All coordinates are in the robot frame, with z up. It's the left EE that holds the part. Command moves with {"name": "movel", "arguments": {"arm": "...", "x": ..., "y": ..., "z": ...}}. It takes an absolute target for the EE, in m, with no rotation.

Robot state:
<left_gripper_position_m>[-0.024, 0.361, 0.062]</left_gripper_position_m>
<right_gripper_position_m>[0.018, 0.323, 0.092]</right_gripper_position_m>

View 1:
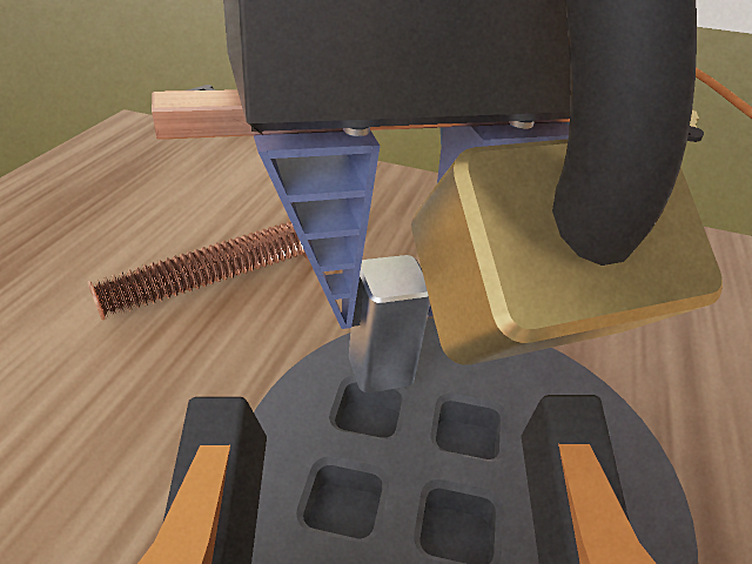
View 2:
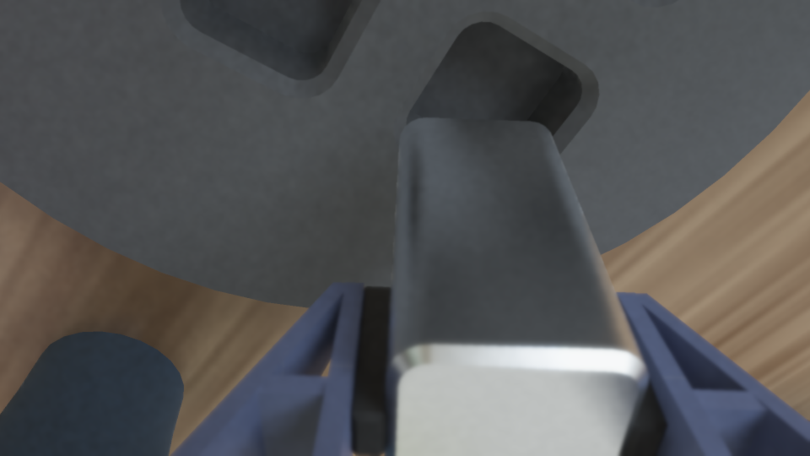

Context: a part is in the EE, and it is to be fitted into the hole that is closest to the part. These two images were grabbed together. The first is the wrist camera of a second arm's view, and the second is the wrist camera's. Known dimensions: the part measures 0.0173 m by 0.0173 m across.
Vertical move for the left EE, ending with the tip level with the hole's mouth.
{"name": "movel", "arguments": {"arm": "left", "x": -0.024, "y": 0.361, "z": 0.050}}
